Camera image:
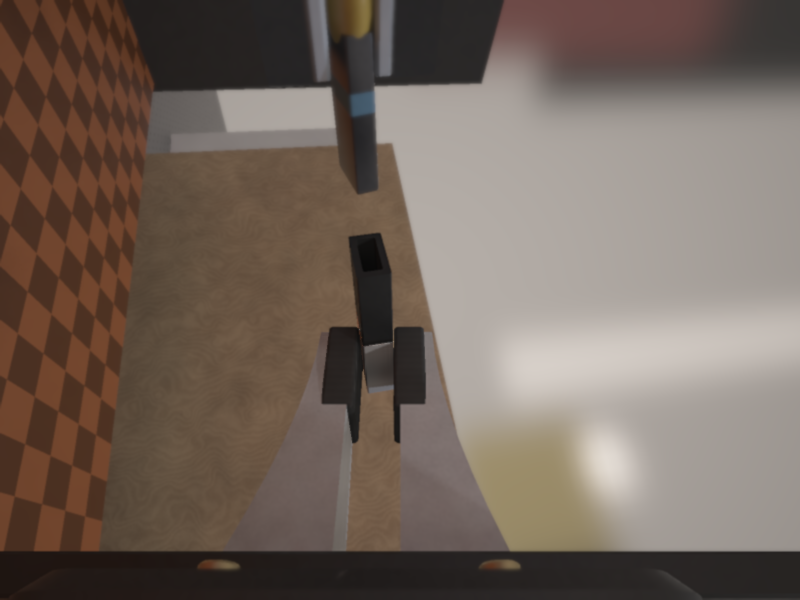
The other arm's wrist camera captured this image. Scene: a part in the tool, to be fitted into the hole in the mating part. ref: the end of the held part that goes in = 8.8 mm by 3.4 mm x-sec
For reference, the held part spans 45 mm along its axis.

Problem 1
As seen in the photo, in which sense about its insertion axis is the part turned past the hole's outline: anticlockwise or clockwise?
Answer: anticlockwise

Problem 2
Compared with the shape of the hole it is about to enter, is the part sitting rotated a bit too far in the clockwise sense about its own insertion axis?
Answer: No

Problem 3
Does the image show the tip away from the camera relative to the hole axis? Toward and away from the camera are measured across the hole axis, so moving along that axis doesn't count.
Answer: No

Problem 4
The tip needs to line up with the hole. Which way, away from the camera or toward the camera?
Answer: Away

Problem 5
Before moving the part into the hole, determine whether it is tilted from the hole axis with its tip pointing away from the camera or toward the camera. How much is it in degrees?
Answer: 1° toward

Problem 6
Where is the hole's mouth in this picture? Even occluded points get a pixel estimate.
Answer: (369, 254)

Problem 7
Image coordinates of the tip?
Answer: (358, 178)

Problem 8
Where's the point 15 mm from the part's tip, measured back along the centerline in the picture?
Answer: (350, 75)

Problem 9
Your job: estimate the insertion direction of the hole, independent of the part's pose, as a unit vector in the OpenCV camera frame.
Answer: [0.01, 0.69, 0.73]

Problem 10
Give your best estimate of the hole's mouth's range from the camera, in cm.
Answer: 9.1 cm

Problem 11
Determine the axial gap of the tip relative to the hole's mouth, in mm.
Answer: 19

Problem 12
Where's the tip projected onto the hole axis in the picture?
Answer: (363, 163)

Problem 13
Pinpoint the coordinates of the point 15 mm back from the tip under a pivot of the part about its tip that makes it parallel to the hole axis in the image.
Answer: (350, 76)

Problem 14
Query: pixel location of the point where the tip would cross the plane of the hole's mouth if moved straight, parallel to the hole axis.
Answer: (365, 269)
